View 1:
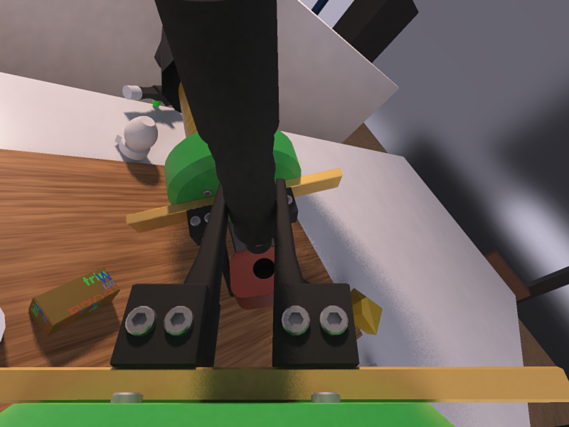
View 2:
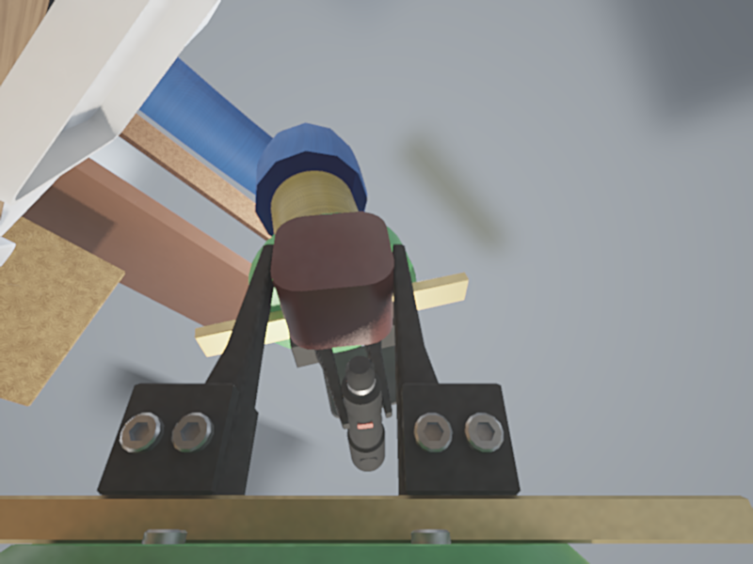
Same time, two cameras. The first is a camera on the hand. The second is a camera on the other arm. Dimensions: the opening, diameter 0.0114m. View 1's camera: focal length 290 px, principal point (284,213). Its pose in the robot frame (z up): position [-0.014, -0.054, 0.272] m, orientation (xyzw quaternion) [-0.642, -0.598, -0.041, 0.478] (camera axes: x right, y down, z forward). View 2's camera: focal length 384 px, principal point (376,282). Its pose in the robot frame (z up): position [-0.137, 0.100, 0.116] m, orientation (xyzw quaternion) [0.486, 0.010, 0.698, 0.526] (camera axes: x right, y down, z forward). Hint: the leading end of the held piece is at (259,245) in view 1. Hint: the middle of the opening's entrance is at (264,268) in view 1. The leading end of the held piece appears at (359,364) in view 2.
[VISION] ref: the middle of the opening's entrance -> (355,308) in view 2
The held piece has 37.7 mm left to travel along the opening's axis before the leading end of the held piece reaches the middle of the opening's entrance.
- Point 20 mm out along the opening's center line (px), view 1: (261,251)
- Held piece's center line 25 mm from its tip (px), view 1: (253,209)
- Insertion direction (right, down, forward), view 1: [0.00, 0.54, 0.84]
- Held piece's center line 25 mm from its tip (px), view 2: (362,398)
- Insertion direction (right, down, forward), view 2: [-0.02, -0.69, -0.72]
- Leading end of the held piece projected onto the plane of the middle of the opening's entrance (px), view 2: (352,292)
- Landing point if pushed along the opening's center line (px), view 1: (264,279)

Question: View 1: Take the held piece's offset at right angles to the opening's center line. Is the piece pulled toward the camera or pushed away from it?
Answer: pulled

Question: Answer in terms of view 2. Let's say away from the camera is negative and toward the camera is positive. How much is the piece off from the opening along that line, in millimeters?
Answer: -6 mm

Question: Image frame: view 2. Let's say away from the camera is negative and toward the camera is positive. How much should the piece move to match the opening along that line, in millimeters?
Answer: +6 mm

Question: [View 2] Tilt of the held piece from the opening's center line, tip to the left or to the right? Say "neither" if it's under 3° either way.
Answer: neither
